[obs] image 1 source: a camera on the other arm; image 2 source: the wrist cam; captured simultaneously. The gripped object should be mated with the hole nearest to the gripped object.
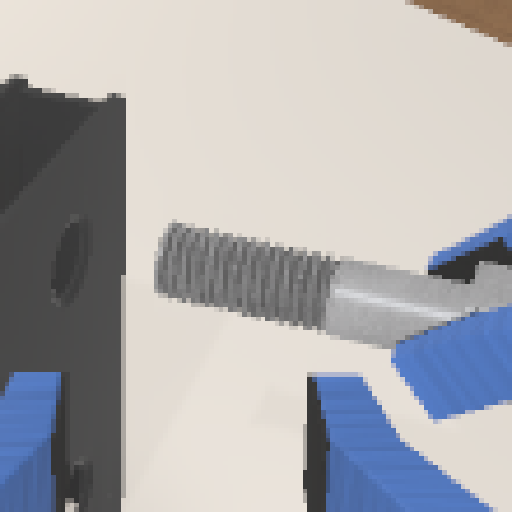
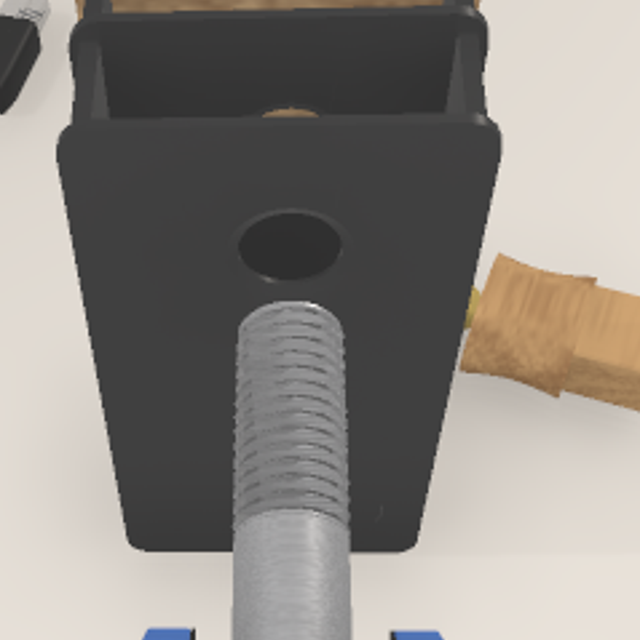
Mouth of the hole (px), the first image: (72, 261)
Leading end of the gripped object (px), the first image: (165, 258)
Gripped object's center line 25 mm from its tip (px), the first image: (285, 285)
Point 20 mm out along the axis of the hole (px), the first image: (161, 281)
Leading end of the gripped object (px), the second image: (290, 332)
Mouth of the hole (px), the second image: (289, 254)
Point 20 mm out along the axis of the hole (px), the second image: (290, 353)
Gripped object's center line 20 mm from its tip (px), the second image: (290, 444)
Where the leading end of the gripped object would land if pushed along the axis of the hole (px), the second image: (289, 228)
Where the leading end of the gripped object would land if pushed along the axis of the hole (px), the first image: (71, 237)

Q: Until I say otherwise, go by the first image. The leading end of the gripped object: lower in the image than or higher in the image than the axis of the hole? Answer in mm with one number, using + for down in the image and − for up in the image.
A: -5

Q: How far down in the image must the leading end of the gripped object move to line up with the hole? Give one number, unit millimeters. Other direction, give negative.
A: 5

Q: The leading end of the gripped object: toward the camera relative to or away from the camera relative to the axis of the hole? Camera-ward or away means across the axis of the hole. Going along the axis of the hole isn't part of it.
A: Toward

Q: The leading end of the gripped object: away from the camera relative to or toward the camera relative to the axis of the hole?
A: Toward

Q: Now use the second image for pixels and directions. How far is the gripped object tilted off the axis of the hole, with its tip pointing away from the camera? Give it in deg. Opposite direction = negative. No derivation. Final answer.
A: 0

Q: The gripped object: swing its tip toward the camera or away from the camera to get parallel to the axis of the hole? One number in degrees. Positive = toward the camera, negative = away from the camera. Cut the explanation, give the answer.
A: 0
